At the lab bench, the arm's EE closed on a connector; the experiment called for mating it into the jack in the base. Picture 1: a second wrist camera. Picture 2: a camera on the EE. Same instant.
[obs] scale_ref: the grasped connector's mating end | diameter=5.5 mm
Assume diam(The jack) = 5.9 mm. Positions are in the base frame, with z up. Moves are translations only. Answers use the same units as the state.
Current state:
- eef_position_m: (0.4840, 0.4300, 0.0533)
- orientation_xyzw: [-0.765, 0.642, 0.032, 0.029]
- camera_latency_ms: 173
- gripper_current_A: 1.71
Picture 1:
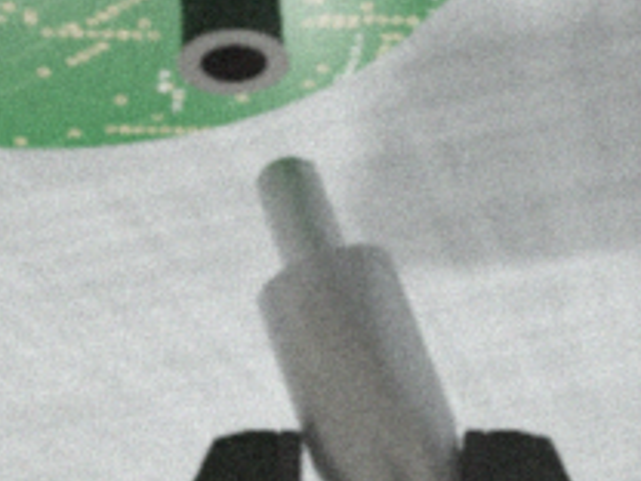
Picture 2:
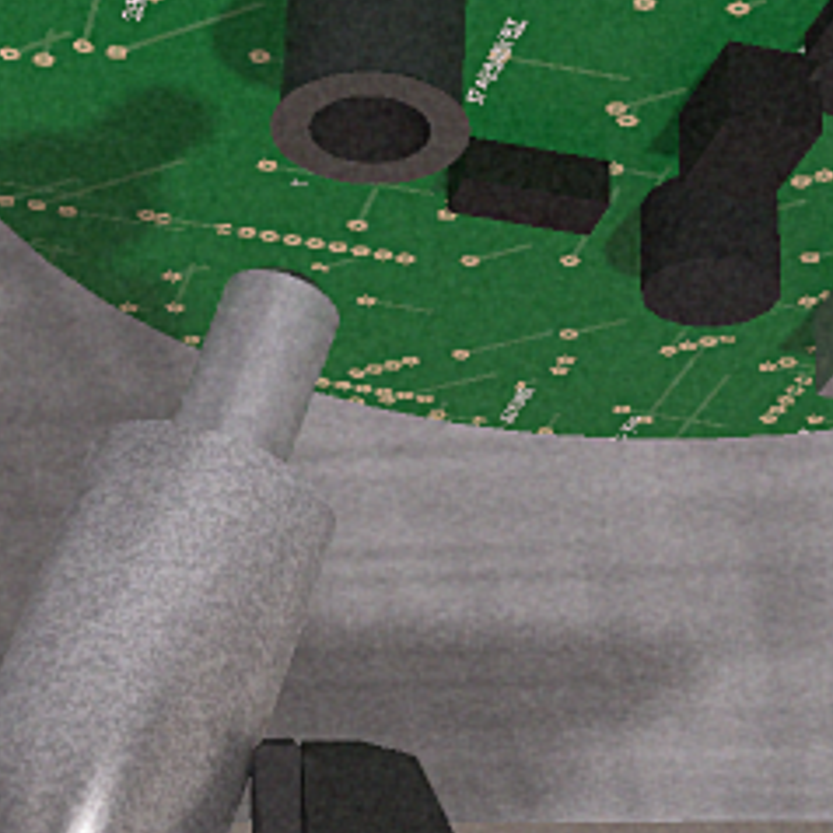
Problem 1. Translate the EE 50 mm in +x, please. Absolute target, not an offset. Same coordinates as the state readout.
(0.5340, 0.4300, 0.0533)
